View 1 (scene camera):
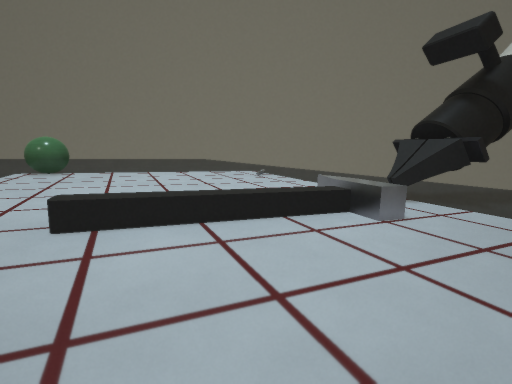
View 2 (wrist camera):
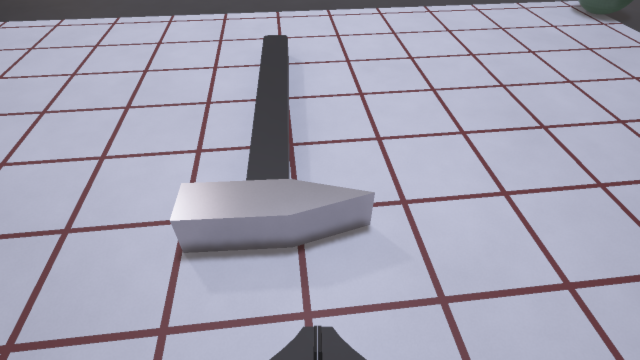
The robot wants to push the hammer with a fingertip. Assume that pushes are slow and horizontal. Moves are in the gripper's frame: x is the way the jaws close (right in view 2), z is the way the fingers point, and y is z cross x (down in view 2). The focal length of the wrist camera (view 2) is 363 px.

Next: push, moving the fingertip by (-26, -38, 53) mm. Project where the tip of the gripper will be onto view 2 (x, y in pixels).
(263, 203)

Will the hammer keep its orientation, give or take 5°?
Yes

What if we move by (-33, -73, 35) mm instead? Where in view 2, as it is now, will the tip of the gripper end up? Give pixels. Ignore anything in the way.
(236, 126)

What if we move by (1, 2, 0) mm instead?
(321, 349)

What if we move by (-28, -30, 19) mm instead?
(244, 241)

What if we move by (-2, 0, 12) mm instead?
(311, 325)

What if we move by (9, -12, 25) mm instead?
(340, 280)
